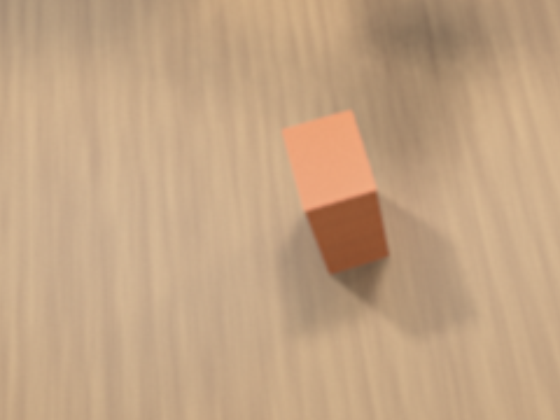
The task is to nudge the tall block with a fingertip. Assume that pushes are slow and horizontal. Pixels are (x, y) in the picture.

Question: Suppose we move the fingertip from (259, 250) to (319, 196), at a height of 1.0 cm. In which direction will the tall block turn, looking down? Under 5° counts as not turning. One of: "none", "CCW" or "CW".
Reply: CW
